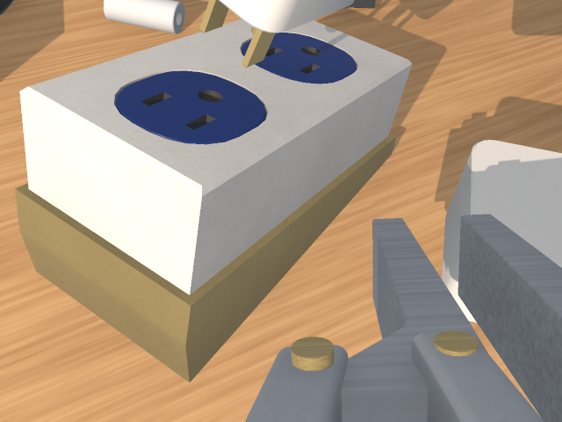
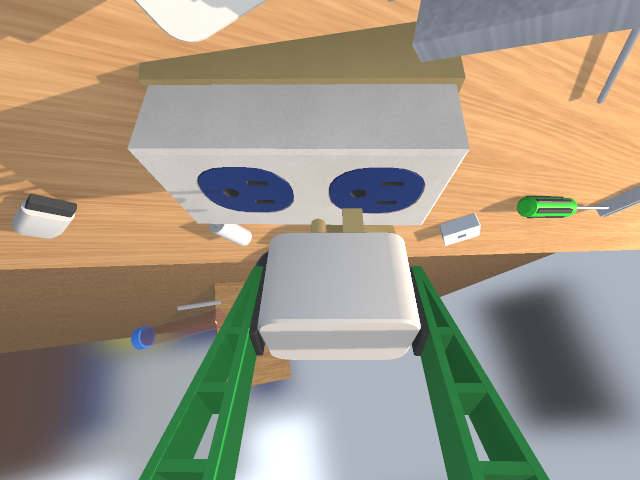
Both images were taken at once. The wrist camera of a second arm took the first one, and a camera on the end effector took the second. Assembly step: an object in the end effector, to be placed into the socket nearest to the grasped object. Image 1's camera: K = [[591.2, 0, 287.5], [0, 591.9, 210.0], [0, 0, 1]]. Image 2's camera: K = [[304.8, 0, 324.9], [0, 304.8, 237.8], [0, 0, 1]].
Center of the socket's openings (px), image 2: [375, 193]
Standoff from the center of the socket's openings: 12.3 mm
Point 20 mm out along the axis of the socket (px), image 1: [202, 16]
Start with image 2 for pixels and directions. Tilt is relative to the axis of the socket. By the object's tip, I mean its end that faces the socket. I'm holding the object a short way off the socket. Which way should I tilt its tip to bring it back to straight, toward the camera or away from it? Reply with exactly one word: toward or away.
toward
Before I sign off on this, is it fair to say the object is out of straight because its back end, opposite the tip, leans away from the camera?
No
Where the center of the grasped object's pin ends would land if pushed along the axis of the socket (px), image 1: [237, 89]
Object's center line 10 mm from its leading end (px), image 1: [260, 3]
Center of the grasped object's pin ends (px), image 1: [244, 40]
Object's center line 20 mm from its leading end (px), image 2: [336, 273]
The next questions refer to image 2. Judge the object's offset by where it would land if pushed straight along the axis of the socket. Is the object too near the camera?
Yes
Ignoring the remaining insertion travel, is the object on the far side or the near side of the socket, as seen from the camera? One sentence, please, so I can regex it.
It is on the near side.
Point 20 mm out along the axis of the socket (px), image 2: [377, 245]
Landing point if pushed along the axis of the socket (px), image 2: [335, 190]
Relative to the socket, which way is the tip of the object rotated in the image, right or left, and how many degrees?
Left, 2 degrees
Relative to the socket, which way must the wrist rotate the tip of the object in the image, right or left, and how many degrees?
Right, 2 degrees
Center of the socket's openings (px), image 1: [193, 103]
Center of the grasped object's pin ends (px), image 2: [335, 222]
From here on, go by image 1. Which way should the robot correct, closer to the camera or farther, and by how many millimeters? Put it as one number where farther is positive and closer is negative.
-10.3 mm
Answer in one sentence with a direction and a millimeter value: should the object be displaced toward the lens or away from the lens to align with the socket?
It should be displaced 10.3 mm toward the lens.
